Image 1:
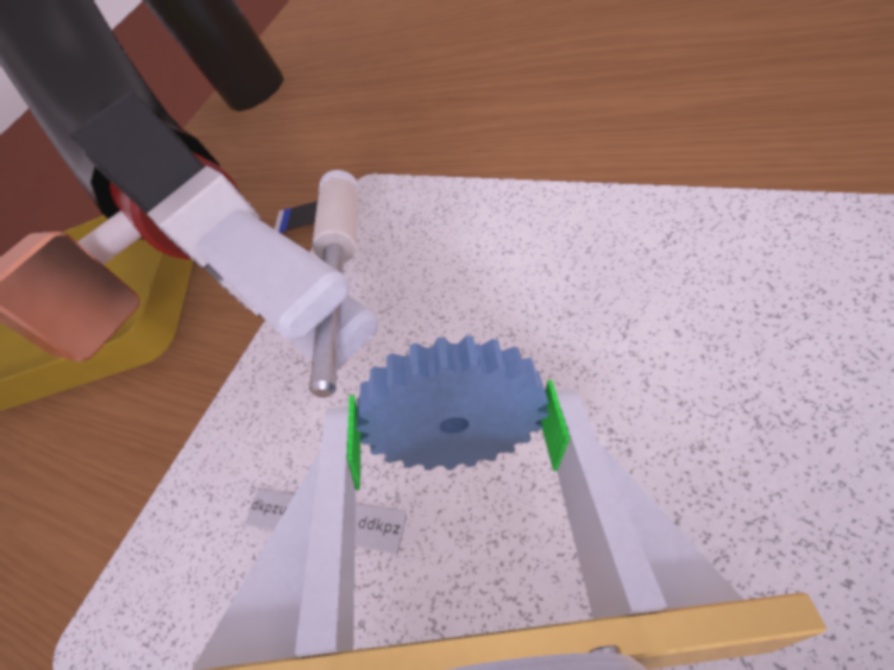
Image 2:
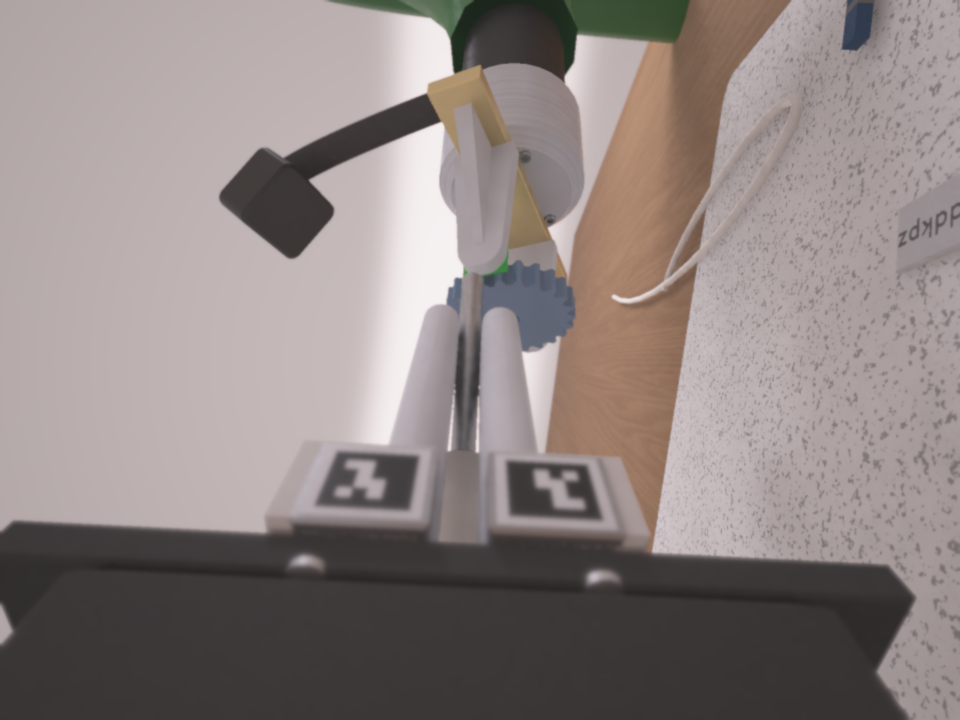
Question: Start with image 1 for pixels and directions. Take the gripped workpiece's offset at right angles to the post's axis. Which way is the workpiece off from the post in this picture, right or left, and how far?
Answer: Right, 31 mm

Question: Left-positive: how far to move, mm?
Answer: 31 mm
